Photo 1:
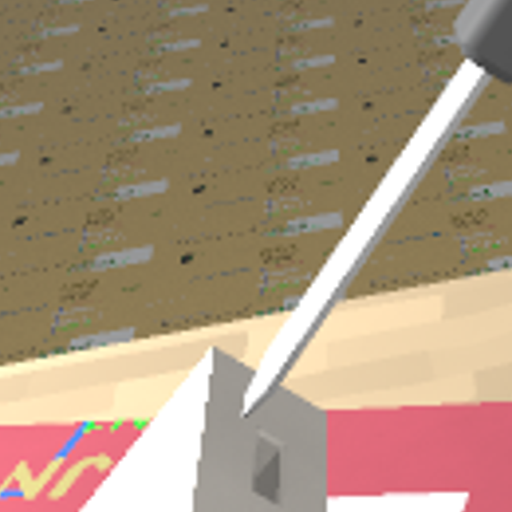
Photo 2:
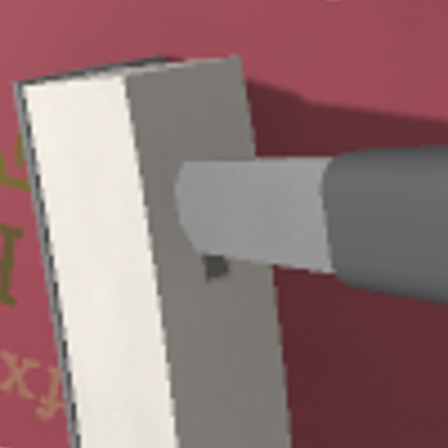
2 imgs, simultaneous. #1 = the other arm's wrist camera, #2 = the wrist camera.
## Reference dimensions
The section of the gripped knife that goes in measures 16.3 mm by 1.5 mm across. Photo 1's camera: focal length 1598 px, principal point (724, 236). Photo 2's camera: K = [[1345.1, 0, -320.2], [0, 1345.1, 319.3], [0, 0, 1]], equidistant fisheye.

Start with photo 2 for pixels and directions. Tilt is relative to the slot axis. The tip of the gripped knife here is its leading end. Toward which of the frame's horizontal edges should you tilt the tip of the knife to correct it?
Toward the top edge
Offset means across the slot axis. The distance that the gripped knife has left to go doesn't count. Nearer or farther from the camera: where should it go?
farther
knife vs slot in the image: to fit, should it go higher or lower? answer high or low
low
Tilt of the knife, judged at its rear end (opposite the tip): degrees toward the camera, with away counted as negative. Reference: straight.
4°
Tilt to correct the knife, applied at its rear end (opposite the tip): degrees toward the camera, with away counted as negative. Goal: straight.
-4°
